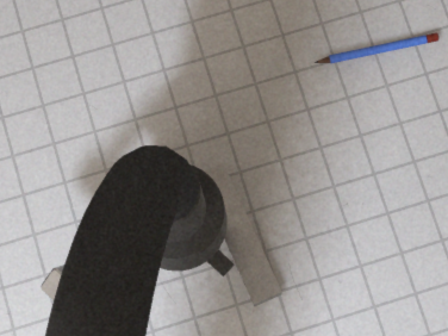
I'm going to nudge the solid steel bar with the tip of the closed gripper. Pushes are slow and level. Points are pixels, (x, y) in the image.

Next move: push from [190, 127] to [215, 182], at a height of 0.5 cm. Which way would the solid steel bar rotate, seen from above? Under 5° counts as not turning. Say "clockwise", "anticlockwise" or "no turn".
no turn
